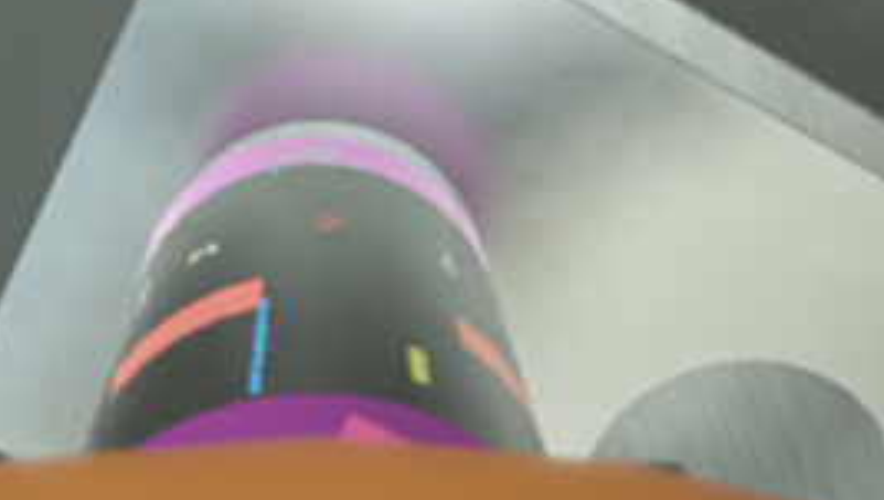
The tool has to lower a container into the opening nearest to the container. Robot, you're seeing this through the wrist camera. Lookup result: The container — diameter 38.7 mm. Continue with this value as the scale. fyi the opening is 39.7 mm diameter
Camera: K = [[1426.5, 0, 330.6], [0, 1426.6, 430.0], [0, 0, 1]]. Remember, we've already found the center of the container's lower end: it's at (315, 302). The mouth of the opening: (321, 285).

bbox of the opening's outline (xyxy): [159, 123, 485, 431]
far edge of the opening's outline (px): (288, 428)
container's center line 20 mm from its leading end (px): (315, 373)
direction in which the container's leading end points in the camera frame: [-0.01, -0.44, 0.90]
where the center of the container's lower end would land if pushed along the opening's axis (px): (324, 265)
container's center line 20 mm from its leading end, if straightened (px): (298, 373)

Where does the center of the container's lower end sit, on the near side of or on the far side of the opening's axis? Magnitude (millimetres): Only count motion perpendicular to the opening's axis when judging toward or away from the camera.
2.5 mm to the near side

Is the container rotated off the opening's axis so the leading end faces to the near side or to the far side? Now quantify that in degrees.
1° to the far side

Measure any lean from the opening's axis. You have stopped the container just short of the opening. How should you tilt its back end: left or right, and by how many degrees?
Left, 5°

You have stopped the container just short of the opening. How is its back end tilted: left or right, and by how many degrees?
Right, 5°
